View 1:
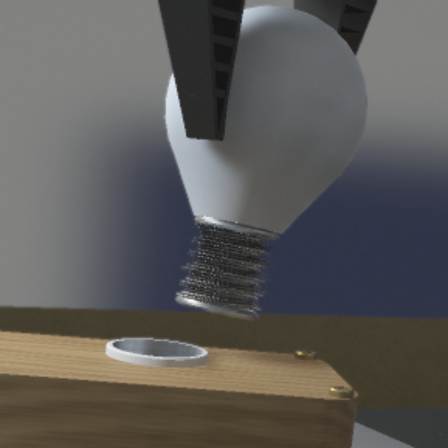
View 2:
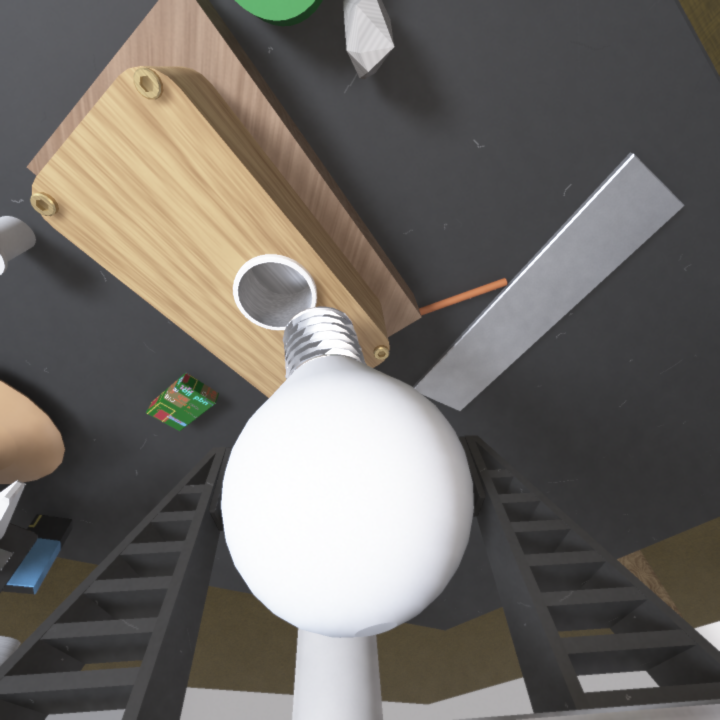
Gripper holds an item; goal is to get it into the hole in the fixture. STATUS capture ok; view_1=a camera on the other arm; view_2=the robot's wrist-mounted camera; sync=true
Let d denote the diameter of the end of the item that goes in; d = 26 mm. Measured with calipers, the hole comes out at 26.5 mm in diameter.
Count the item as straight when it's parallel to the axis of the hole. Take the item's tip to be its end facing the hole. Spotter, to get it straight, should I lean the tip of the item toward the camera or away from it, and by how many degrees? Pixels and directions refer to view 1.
Away from the camera, 5°
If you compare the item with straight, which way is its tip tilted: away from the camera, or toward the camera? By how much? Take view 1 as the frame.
Toward the camera, 5 degrees
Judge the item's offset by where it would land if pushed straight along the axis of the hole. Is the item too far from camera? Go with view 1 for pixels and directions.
Yes
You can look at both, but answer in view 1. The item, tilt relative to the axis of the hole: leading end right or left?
left
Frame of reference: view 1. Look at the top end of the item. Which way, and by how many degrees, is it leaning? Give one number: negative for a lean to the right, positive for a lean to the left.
-8°
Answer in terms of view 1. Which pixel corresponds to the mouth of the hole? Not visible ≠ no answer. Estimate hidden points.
[157, 348]
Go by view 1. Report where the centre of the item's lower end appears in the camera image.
[216, 311]
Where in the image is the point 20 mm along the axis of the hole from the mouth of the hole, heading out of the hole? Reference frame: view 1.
[163, 279]
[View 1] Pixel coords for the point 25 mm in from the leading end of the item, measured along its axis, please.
[236, 227]
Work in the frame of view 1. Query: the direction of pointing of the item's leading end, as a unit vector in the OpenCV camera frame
[-0.22, 0.97, 0.13]
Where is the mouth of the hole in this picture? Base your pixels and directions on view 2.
[275, 296]
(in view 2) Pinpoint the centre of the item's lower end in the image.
[319, 334]
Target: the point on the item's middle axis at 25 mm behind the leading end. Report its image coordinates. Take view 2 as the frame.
[328, 385]
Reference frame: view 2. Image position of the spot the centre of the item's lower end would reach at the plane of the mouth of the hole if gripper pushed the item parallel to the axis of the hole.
[320, 318]
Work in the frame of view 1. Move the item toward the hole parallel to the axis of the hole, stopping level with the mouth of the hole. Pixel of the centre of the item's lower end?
[212, 348]
